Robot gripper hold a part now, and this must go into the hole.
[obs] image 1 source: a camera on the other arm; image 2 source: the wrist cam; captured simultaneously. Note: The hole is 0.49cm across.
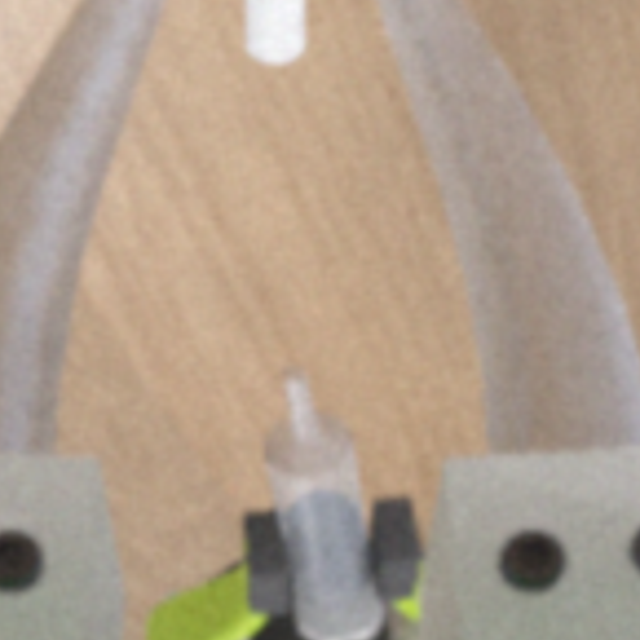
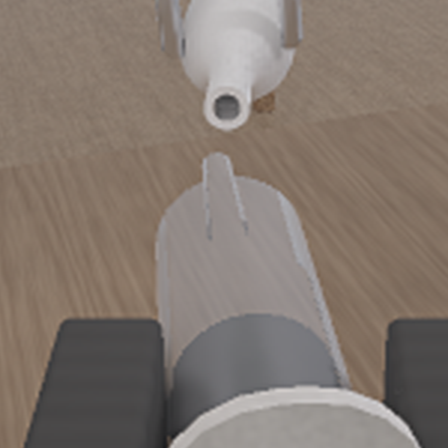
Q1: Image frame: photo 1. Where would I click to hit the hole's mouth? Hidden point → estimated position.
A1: (275, 46)

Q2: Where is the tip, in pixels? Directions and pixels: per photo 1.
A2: (294, 373)

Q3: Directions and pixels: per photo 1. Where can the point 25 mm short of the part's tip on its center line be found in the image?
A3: (310, 460)

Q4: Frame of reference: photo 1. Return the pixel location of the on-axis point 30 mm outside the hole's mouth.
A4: (277, 211)

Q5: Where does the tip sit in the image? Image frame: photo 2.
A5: (216, 165)

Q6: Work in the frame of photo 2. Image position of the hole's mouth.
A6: (226, 107)

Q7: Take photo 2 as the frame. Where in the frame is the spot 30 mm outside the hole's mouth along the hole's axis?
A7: (217, 168)

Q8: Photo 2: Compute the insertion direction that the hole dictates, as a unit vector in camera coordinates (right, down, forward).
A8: [0.00, -0.25, 0.97]

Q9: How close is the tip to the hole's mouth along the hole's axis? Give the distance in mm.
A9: 56.1 mm

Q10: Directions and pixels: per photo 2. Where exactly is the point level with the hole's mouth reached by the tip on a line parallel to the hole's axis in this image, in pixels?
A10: (234, 51)

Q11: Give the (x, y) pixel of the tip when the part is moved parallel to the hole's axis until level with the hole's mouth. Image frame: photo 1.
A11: (293, 84)

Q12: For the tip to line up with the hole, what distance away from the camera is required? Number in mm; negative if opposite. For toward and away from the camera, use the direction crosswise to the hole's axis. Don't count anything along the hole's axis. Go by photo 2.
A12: 10.0

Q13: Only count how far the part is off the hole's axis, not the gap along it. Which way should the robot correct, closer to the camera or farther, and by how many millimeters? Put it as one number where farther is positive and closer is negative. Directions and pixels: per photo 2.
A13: +10.0 mm

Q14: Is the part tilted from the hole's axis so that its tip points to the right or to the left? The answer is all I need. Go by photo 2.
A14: left

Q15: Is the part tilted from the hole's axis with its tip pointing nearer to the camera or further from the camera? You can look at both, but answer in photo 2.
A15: nearer

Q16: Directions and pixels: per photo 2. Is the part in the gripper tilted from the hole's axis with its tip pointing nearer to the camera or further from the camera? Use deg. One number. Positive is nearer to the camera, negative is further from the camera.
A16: 3
